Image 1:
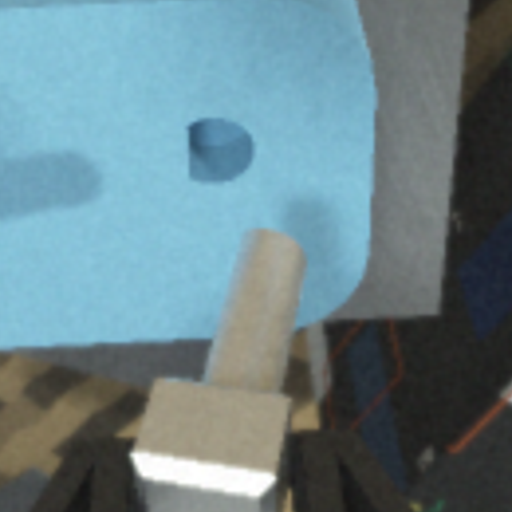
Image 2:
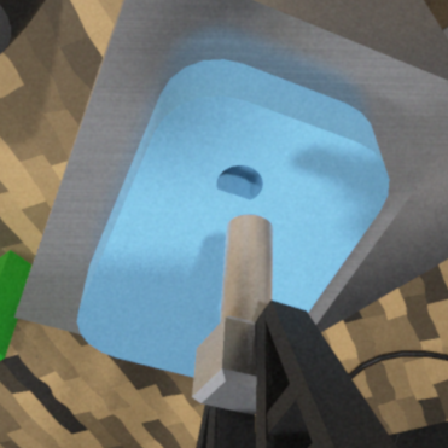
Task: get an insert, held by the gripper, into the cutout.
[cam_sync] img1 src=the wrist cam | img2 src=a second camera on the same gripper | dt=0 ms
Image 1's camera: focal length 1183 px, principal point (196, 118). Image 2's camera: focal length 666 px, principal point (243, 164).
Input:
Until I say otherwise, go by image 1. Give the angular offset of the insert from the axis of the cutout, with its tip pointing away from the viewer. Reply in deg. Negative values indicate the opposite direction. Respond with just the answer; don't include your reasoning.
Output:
-2

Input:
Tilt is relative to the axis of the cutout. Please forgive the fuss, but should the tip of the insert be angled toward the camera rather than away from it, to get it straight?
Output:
No

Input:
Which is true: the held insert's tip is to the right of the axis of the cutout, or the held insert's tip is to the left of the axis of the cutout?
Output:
Right

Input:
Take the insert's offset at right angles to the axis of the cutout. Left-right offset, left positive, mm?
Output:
-4.3 mm

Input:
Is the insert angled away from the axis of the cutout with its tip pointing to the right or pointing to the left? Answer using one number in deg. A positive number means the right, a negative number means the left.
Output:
14

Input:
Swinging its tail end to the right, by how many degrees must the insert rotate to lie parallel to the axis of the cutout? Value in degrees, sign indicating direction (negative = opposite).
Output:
14

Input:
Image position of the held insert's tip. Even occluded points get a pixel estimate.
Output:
(267, 255)

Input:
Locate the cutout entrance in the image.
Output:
(213, 151)

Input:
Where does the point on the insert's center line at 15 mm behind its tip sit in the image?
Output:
(235, 386)

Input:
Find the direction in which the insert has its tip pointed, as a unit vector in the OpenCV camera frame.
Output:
[0.21, -0.60, 0.77]

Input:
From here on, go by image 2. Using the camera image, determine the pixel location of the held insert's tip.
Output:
(249, 226)

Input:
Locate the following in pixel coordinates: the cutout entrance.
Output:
(239, 184)

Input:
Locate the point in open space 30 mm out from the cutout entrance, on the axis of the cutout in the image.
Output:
(243, 311)

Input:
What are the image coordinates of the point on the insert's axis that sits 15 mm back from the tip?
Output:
(246, 313)

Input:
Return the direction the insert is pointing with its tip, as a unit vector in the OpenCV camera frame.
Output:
[0.04, -0.75, 0.66]

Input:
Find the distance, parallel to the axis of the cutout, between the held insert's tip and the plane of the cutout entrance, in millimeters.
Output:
16.3 mm

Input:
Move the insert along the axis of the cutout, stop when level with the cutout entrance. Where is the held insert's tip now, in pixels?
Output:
(247, 165)

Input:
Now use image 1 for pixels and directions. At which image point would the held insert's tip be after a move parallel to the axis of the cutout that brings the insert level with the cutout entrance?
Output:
(256, 146)
